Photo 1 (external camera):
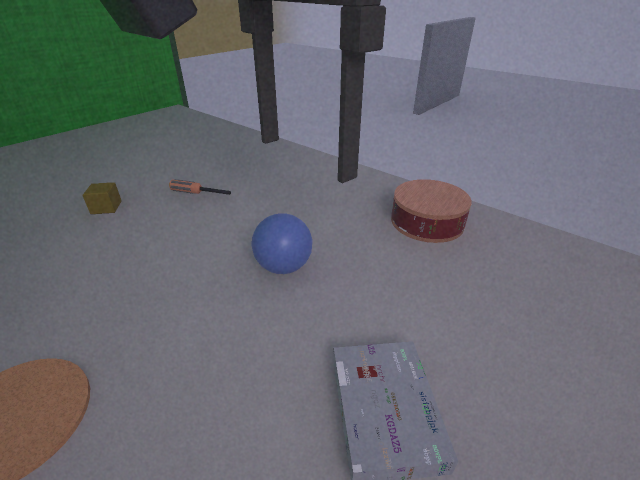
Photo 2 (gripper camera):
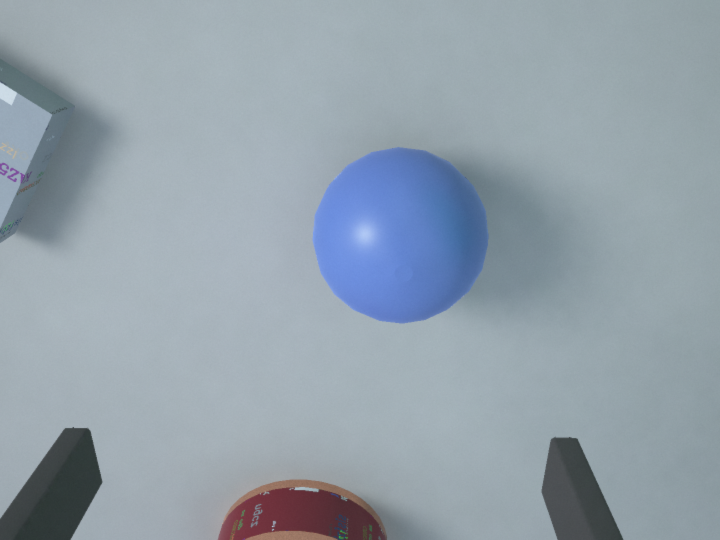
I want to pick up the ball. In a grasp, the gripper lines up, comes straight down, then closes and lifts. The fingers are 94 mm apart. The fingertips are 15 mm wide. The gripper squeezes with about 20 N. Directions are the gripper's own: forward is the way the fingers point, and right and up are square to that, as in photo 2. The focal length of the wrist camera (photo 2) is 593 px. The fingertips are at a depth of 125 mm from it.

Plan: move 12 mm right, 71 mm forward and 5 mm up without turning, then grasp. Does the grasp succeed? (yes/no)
no

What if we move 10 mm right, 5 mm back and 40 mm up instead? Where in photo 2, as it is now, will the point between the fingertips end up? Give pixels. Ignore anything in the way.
(369, 300)

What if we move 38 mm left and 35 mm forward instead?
(189, 360)

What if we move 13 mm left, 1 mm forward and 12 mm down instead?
(265, 497)

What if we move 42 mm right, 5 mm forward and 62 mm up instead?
(558, 167)

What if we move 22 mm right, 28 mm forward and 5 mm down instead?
(413, 396)

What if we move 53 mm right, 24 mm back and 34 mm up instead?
(657, 403)

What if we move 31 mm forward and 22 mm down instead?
(331, 440)
